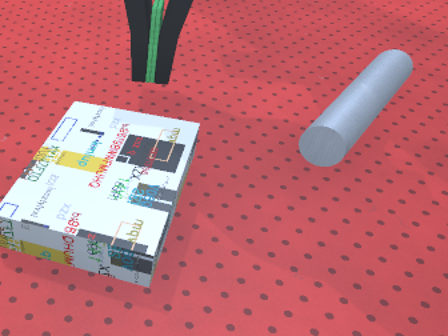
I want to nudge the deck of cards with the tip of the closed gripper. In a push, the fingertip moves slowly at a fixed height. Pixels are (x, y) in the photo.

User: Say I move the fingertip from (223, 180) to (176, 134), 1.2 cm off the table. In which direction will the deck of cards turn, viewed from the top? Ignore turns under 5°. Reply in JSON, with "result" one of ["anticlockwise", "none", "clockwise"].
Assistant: {"result": "anticlockwise"}
